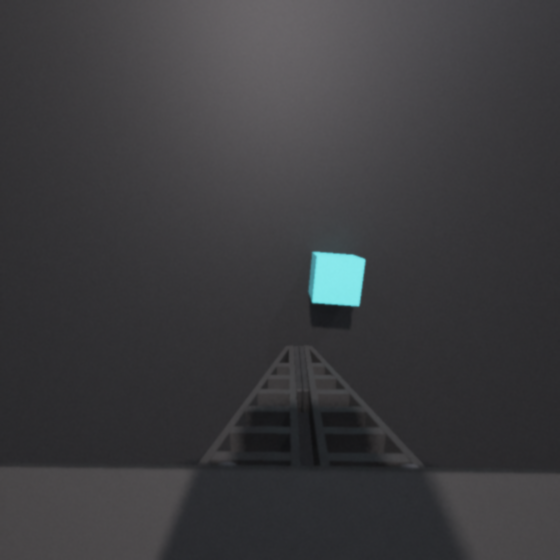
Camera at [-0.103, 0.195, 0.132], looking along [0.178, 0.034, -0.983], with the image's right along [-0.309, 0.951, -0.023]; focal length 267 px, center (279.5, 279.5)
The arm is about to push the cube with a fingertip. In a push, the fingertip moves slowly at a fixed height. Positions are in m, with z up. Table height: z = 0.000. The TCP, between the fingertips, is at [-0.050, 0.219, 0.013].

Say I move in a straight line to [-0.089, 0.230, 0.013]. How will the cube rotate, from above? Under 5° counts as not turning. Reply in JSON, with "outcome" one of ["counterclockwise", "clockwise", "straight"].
{"outcome": "counterclockwise"}

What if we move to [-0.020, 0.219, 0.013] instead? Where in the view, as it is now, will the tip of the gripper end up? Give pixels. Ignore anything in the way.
[279, 407]

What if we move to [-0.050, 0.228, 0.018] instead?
[318, 366]

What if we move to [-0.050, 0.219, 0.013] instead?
[300, 355]

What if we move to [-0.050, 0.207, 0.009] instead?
[276, 344]
